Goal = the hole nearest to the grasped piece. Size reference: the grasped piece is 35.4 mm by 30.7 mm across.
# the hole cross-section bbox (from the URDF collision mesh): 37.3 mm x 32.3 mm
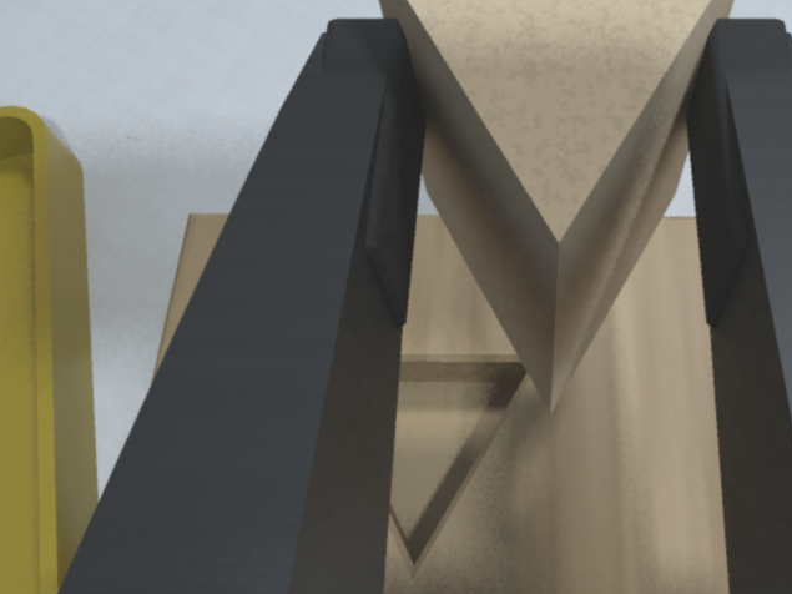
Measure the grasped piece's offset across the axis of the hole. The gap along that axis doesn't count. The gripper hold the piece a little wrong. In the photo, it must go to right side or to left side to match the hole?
Left side
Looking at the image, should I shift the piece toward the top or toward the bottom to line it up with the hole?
Shift it toward the bottom of the image.
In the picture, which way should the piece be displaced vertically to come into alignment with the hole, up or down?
Down
